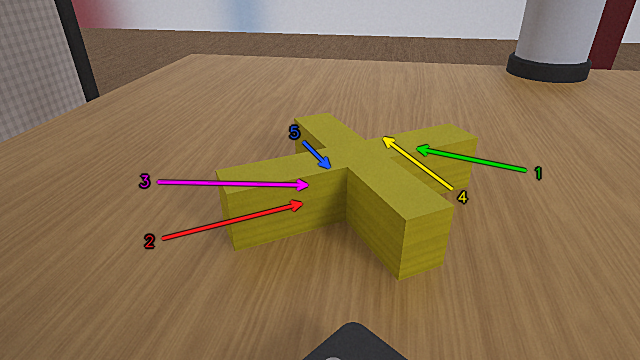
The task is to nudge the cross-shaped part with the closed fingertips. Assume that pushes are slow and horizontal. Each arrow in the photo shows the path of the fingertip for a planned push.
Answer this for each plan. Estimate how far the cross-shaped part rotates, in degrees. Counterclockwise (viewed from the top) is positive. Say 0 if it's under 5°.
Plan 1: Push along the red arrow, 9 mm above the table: 0
